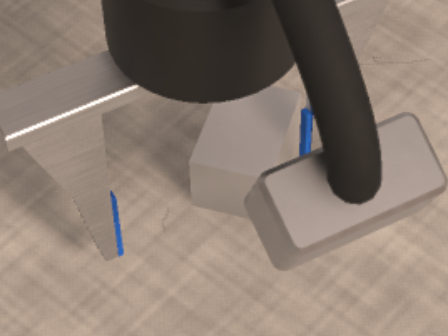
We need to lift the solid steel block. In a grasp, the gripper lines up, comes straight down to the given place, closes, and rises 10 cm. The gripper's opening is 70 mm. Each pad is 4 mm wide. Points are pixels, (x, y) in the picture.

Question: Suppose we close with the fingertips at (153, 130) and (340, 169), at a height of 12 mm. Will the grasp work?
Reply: Yes.
